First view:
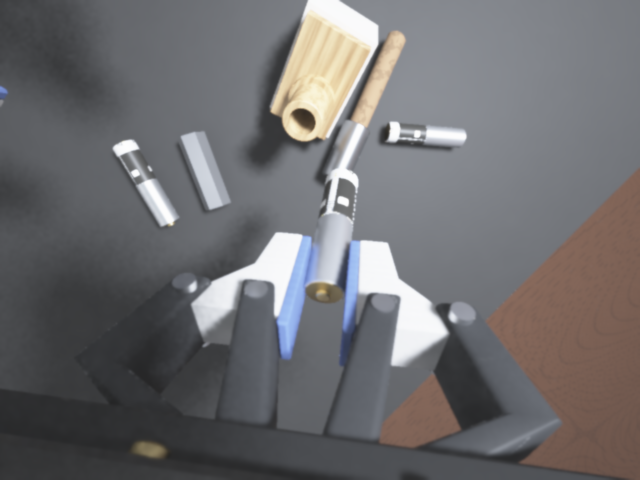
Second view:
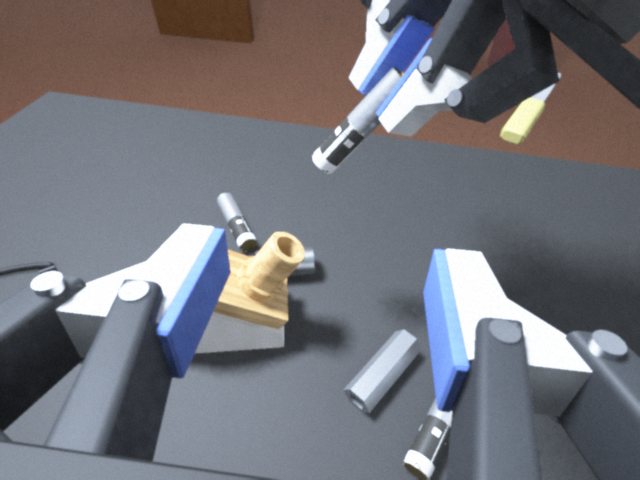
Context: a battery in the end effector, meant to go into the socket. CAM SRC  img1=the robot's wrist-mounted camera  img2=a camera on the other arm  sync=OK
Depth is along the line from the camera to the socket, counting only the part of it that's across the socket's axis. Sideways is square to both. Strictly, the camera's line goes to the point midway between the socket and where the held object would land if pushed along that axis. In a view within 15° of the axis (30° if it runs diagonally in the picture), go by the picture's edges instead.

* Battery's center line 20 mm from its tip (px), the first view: [335, 223]
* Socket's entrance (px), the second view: [288, 246]
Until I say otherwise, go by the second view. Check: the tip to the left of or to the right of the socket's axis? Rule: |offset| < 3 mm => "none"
Left
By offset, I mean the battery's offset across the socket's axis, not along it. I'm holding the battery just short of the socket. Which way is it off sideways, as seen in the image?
Left.
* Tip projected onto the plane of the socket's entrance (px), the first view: [348, 141]
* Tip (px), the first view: [342, 180]
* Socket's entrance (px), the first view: [302, 121]
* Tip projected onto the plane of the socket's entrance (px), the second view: [284, 212]
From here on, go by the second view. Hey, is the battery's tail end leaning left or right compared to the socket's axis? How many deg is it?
5° right
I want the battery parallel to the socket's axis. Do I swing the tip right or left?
Right
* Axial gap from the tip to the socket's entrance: 30 mm
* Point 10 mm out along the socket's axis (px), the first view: [297, 132]
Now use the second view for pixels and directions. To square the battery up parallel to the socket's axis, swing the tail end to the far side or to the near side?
Near side
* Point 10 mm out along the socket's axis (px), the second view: [301, 231]
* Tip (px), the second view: [321, 164]
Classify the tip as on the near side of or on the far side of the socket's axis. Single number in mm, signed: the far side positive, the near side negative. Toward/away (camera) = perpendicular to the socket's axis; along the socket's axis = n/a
17
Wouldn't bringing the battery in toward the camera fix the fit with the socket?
Yes
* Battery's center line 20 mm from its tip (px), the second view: [356, 128]
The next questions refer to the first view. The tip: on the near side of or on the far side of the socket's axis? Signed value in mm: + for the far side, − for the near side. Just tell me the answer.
2
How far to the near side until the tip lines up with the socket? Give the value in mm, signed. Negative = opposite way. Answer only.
2
